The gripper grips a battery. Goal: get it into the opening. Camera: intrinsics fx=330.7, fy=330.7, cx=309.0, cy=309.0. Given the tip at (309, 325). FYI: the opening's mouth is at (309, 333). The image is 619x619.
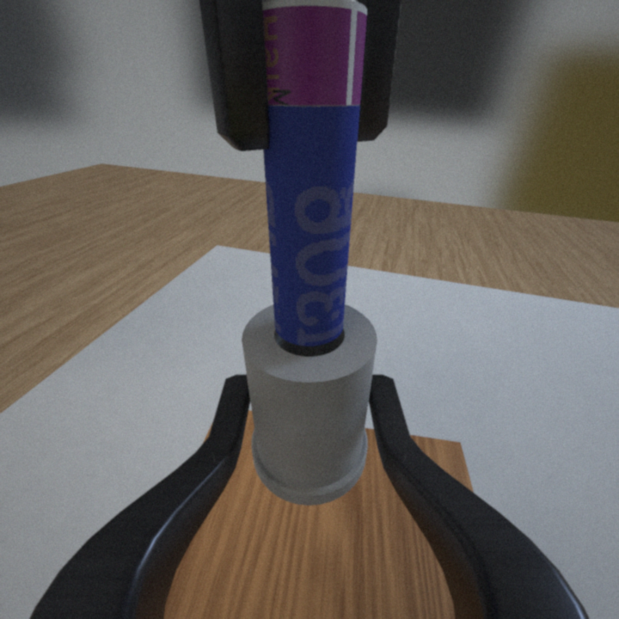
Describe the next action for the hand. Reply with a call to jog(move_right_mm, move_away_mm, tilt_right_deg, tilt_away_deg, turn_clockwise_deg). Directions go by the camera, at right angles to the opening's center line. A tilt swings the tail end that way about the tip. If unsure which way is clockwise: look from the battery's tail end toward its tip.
jog(0.1, -0.2, 0, 0, 0)
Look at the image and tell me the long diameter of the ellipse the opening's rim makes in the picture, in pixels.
71 px
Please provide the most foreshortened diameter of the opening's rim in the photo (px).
43 px
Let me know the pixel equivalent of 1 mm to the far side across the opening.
2.9
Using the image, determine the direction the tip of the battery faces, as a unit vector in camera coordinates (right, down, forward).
[0.00, 0.83, 0.55]
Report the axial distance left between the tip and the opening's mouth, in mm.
1.9 mm
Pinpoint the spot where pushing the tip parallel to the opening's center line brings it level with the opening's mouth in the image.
(309, 332)
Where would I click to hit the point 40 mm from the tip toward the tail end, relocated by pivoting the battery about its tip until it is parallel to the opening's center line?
(308, 100)
